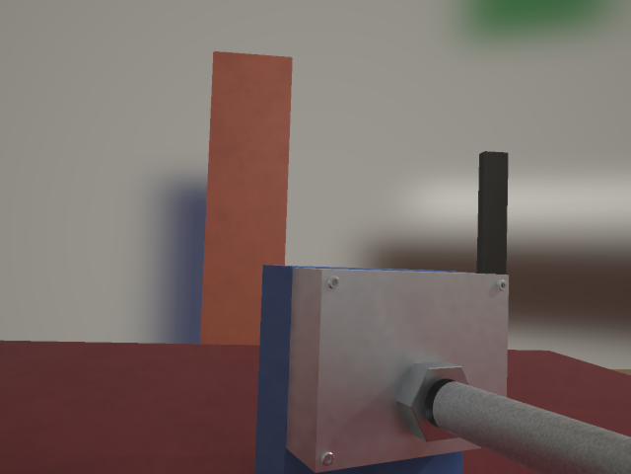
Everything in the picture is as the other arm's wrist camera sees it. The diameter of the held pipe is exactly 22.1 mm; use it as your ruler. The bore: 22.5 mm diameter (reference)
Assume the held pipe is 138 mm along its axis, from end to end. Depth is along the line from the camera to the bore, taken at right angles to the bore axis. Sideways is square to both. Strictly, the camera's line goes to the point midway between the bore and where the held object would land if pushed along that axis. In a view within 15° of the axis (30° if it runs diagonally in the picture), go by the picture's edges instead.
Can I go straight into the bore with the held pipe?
Yes. It's lined up and straight, so guide it straight in.

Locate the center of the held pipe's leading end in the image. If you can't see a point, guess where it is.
[452, 406]

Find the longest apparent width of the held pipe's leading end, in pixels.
50 px

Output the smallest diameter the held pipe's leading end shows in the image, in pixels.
38 px

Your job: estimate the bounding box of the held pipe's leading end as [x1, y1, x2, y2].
[432, 381, 471, 431]

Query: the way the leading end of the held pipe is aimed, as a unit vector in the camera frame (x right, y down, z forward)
[-0.43, 0.03, 0.90]

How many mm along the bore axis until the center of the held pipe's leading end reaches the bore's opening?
5 mm

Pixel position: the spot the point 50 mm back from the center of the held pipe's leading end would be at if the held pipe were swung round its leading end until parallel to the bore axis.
[543, 441]

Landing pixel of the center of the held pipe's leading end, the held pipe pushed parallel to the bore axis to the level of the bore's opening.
[444, 403]
